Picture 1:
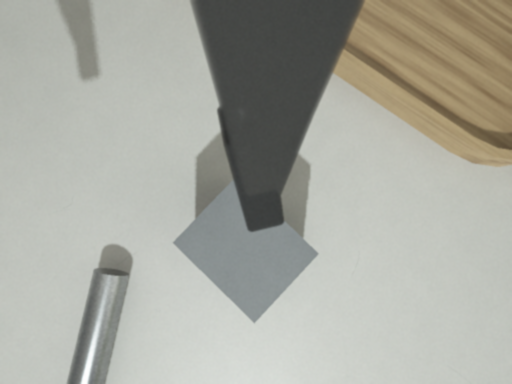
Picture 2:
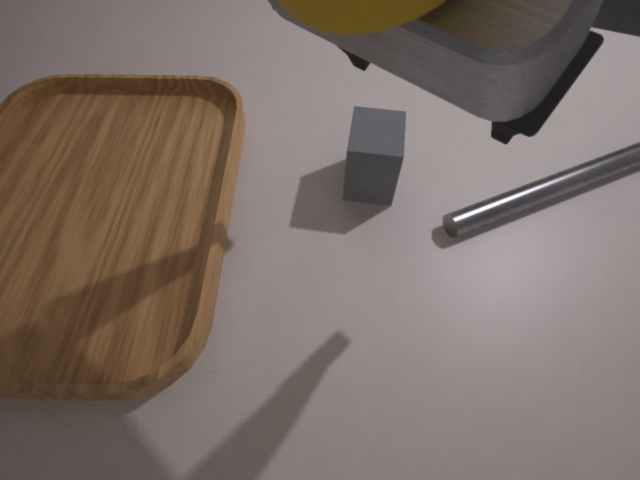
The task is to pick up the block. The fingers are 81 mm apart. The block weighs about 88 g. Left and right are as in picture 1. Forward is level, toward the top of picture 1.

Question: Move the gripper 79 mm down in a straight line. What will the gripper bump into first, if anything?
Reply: The block
